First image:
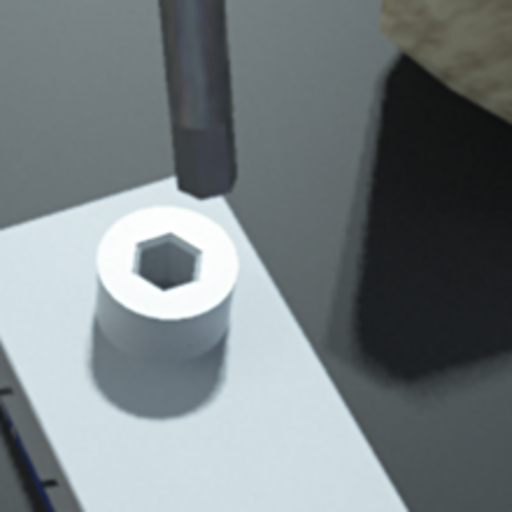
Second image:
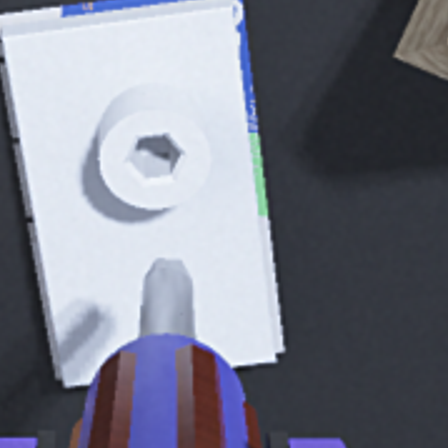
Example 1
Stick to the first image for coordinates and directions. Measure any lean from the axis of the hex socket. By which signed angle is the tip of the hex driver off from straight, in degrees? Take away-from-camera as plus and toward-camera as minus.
-17°
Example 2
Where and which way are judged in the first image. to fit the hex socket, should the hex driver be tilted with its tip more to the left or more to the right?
left
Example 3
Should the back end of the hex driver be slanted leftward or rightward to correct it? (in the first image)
It should be slanted rightward.
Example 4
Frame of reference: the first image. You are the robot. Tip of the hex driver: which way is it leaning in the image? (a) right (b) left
a
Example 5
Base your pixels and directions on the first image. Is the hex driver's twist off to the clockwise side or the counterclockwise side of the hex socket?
clockwise
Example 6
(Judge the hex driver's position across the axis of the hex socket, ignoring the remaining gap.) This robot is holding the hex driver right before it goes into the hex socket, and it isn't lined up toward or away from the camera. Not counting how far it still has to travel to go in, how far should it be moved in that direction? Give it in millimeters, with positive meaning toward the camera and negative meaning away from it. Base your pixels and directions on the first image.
-7 mm
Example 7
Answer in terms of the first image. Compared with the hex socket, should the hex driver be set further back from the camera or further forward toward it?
Further back
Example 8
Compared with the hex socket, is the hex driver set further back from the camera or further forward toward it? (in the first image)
Further forward
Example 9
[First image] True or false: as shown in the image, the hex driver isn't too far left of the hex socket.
True
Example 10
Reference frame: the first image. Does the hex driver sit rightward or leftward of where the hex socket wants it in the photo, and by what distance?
Rightward, 4 mm
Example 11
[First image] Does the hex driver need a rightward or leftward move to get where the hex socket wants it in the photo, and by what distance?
Leftward, 4 mm
